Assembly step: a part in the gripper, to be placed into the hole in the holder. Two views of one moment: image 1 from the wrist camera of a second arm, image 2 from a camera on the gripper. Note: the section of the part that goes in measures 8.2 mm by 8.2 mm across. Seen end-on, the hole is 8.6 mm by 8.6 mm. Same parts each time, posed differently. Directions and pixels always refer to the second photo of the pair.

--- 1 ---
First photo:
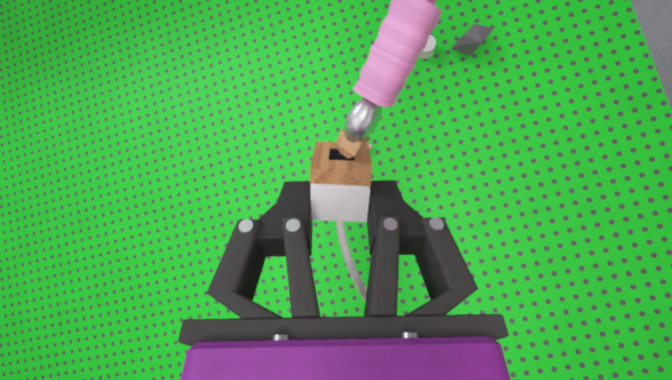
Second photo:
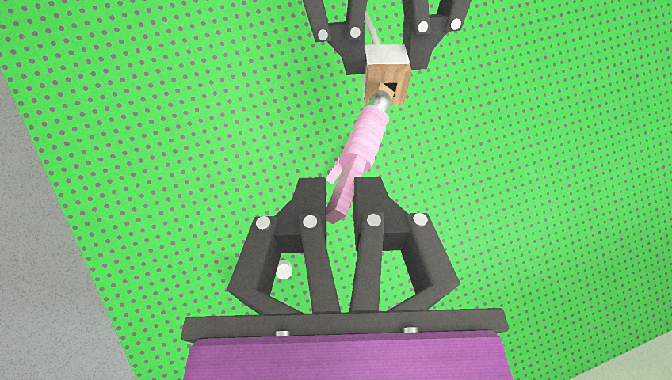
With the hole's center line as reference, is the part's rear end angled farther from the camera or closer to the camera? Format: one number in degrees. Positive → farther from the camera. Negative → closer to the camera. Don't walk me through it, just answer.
-6
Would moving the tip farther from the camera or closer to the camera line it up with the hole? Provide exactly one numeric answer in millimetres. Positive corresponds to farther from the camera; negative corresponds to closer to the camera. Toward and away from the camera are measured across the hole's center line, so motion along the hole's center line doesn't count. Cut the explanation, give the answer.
2.4
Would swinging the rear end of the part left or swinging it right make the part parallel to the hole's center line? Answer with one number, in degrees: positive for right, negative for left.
20
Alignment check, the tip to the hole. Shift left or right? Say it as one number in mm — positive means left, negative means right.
-1.0

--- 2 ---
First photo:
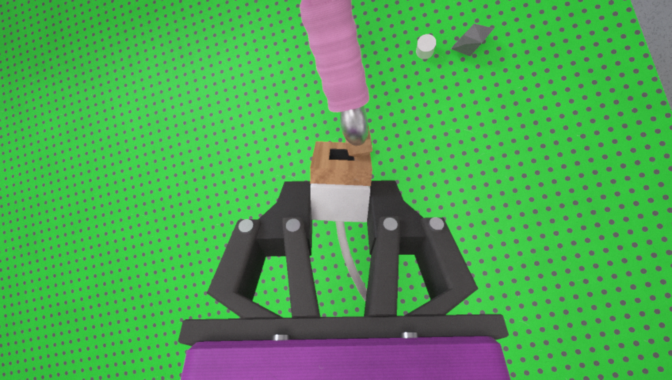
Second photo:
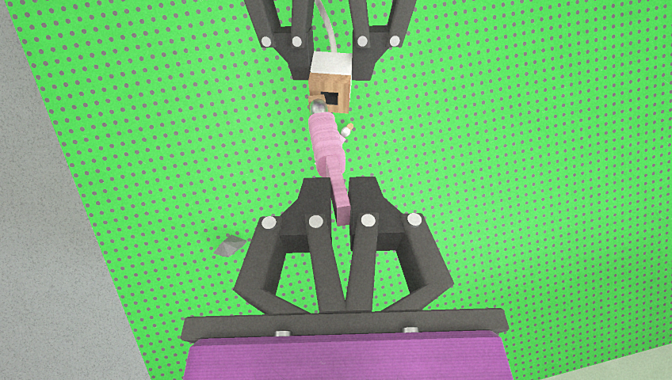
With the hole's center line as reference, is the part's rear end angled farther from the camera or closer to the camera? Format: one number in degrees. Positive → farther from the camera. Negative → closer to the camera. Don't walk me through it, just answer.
-15
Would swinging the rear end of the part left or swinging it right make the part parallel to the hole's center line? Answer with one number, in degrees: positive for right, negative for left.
-13
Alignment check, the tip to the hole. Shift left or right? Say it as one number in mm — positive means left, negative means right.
-7.2

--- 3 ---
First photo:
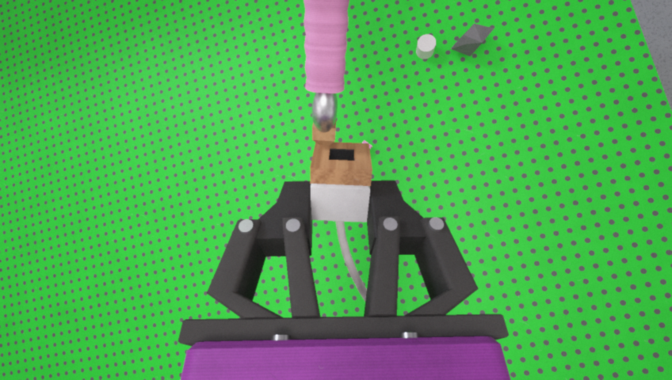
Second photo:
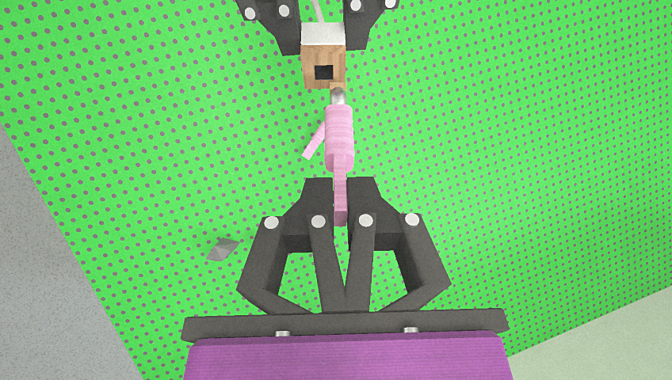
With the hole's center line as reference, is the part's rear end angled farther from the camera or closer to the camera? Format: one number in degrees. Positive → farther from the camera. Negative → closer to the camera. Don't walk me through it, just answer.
-7
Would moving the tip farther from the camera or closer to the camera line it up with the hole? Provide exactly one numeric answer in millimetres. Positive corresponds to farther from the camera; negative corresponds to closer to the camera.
-6.9
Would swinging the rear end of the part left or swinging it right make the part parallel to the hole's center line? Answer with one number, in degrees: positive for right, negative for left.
1
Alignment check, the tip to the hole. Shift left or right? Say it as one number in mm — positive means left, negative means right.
6.8

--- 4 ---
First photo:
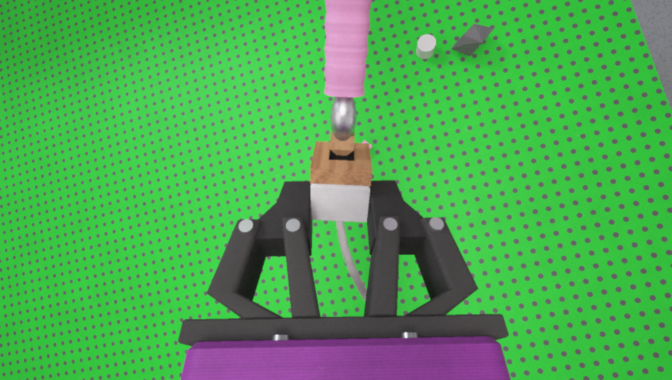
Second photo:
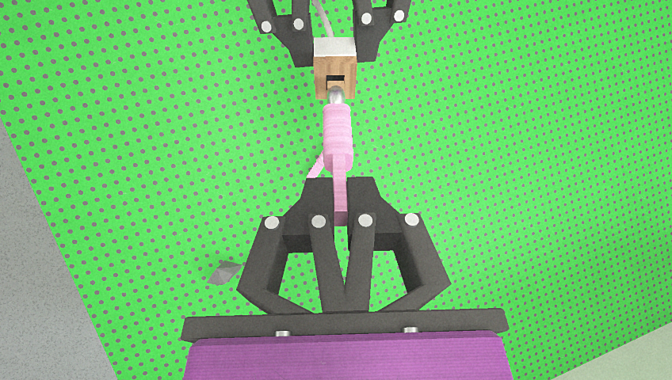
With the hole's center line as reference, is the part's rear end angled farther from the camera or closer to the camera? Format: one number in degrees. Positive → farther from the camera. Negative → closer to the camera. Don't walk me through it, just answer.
0
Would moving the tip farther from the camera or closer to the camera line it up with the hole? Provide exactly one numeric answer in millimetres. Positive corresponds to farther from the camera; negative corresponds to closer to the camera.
0.0
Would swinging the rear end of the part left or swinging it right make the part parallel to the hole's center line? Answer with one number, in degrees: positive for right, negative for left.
0
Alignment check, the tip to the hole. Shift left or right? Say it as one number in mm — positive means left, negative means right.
0.0

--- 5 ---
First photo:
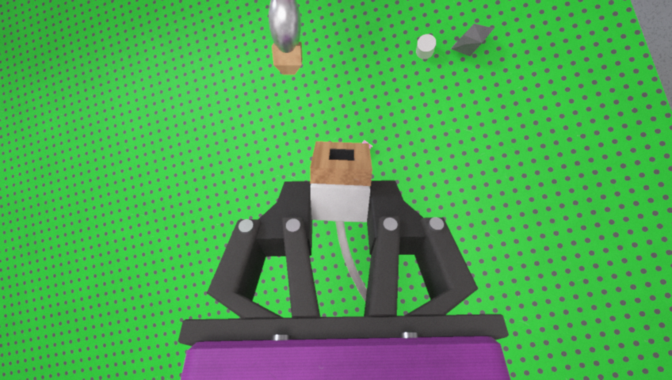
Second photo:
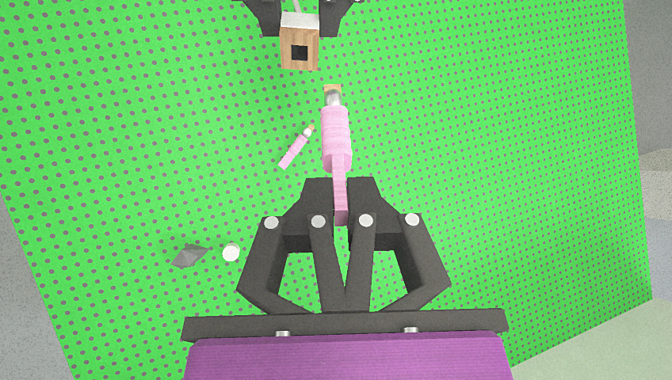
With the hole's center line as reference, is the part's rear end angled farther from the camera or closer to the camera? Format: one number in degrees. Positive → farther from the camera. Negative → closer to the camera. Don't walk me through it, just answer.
-1
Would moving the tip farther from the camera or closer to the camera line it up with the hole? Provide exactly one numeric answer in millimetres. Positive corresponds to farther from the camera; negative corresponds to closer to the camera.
-0.6
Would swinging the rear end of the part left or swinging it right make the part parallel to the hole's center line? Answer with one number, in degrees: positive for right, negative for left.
-1
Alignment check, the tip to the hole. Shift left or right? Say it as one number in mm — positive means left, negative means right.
17.4

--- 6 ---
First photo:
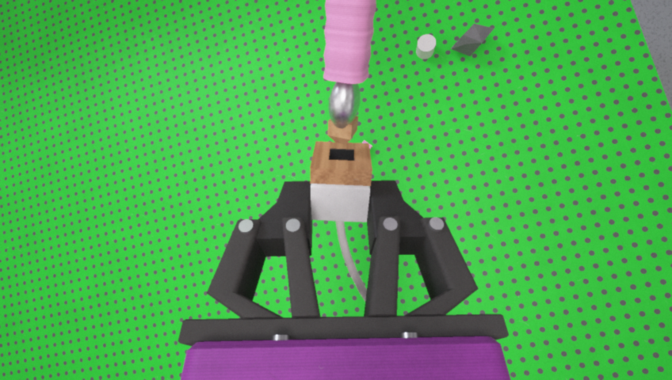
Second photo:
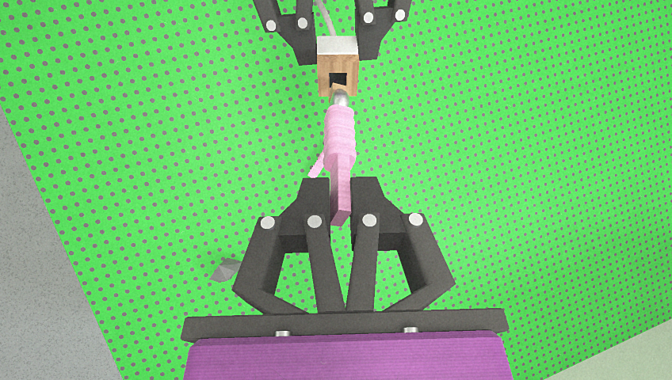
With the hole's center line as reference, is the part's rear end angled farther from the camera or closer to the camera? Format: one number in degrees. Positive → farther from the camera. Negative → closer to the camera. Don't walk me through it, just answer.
-2
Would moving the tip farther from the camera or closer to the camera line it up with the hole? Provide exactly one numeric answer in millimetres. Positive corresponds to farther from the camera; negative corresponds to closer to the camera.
-0.2
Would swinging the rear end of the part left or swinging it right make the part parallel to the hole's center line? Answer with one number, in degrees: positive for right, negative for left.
1
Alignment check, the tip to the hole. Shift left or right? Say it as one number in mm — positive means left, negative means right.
0.1
